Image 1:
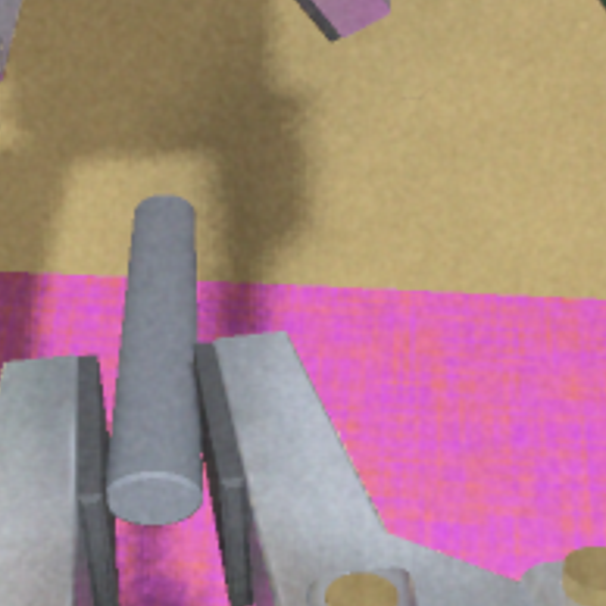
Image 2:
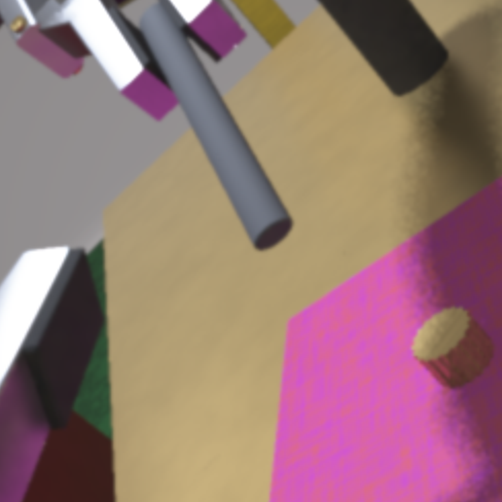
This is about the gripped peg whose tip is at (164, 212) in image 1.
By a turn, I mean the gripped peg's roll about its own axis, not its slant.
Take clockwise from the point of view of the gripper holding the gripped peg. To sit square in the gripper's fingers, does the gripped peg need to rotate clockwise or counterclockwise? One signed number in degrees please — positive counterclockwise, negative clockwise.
3.6
